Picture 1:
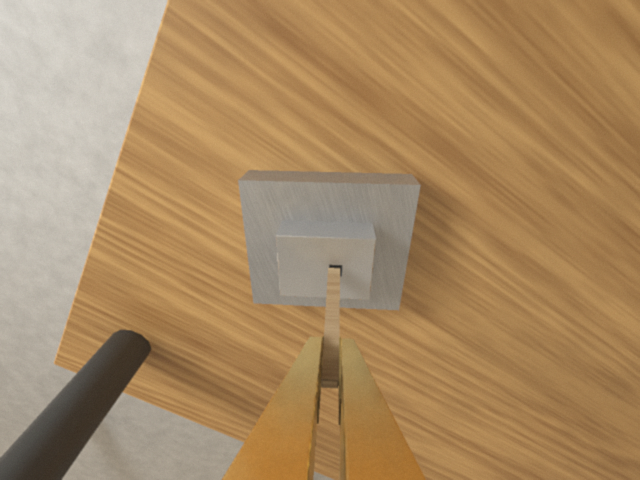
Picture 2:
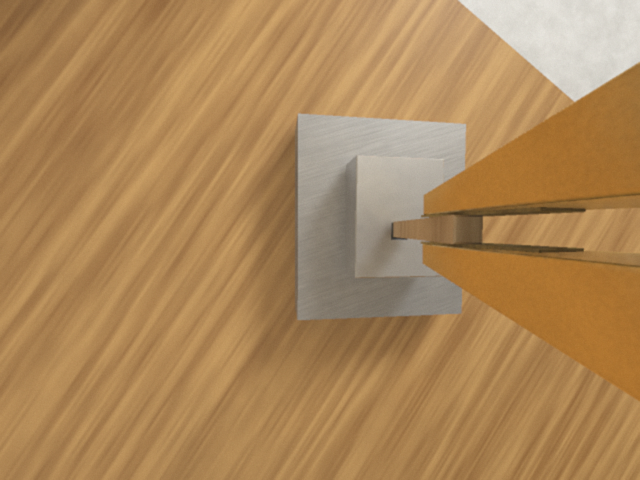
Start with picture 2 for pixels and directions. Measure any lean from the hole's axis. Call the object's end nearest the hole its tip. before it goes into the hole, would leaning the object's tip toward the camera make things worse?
no

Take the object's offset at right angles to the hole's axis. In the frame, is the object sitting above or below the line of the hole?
Above

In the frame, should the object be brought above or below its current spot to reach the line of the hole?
Below
